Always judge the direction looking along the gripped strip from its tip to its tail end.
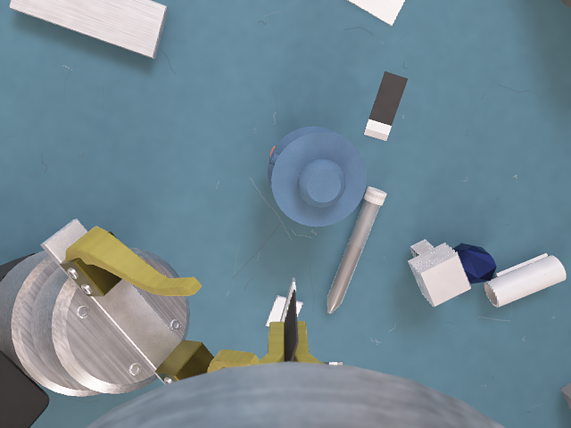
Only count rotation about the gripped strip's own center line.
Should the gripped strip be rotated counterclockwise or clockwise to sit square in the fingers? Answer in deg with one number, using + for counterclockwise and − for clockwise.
-16
